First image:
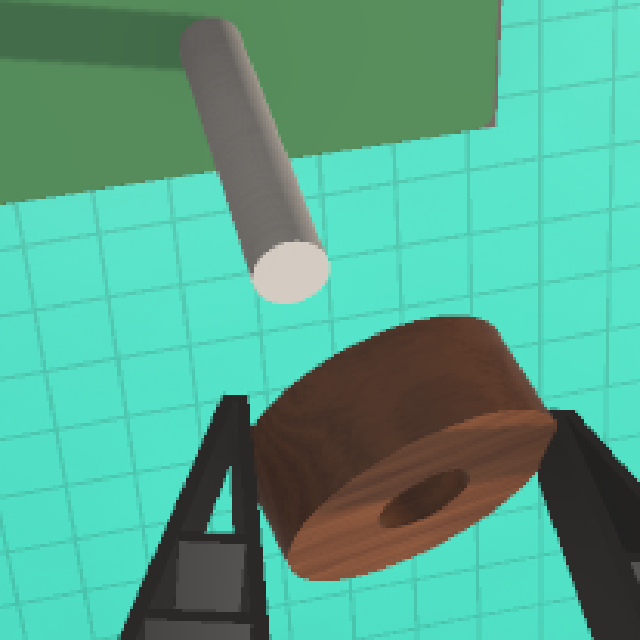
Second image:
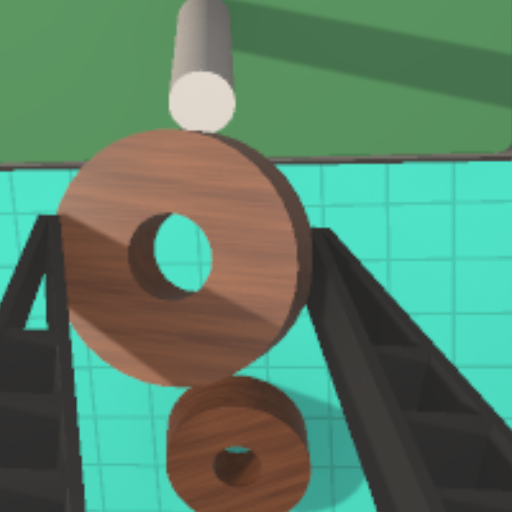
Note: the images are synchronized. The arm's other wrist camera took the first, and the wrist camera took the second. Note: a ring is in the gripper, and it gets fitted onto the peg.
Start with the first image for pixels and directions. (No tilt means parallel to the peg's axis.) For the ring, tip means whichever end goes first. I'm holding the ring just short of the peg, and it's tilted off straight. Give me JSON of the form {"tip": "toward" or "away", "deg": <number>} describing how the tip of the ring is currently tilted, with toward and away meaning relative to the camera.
{"tip": "toward", "deg": 21}
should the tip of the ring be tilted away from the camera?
yes
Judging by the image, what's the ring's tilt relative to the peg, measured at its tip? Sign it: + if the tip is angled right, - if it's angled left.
-8°
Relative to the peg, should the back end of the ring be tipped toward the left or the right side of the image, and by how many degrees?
Toward the left side, 8 degrees
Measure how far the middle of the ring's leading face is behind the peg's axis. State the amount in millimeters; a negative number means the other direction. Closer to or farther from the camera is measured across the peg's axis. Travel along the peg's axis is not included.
-10
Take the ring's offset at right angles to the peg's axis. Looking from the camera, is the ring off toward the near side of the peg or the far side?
Near side
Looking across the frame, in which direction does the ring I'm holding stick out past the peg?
To the right.
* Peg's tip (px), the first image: [290, 273]
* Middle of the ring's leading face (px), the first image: [371, 403]
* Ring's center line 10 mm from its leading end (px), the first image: [410, 474]
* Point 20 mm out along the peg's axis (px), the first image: [323, 365]
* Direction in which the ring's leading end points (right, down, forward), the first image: [-0.38, -0.73, 0.57]
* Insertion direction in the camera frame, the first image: [-0.15, -0.54, 0.83]
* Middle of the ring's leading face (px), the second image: [193, 250]
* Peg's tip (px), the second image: [201, 102]
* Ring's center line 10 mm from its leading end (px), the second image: [175, 254]
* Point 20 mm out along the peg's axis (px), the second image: [200, 138]
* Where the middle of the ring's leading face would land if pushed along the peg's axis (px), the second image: [196, 162]
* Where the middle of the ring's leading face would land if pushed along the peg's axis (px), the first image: [297, 211]
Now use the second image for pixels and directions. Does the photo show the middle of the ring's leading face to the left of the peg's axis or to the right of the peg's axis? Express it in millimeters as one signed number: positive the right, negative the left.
-1
